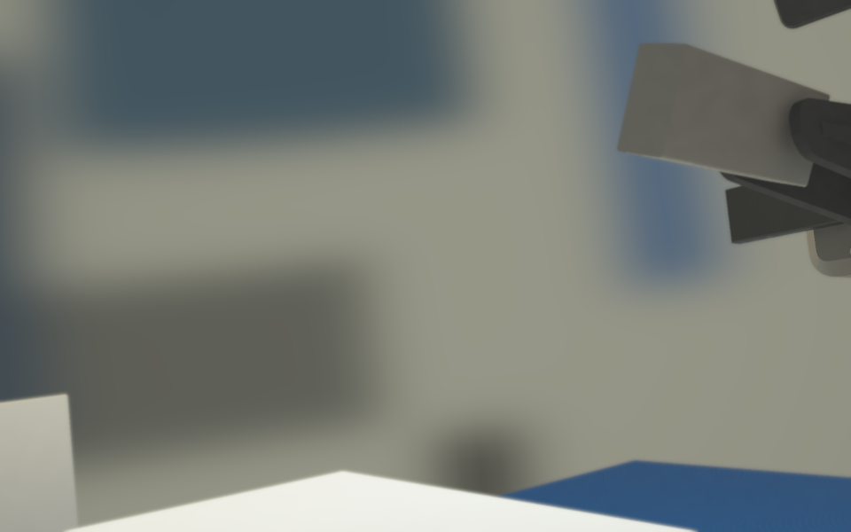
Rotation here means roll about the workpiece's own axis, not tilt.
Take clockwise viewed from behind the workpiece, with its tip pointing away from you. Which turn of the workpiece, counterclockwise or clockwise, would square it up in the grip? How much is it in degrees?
Clockwise, 23°
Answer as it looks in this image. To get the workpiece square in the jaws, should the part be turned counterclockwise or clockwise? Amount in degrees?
Counterclockwise, 23°
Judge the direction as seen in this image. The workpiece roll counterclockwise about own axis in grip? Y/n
No
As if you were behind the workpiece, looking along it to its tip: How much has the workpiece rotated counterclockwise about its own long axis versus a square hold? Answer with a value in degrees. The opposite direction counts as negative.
23
